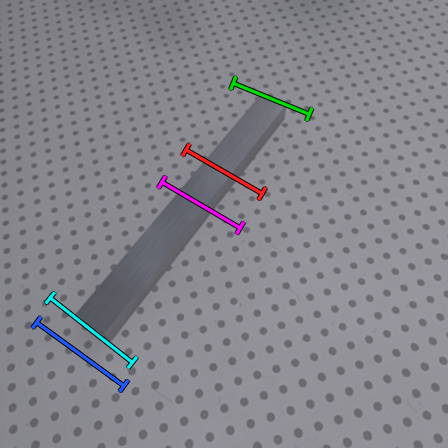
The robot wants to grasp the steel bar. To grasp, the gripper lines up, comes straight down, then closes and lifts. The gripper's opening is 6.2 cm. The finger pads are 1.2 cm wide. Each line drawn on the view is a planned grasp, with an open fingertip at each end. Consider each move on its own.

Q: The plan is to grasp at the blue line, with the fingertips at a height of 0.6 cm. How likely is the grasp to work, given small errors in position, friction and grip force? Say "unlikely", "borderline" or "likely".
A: unlikely

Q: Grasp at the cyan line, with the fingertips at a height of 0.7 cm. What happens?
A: It swings in the fingers, since they grip too far from its center of mass.

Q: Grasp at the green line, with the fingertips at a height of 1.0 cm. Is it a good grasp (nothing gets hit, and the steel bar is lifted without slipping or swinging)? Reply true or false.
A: false
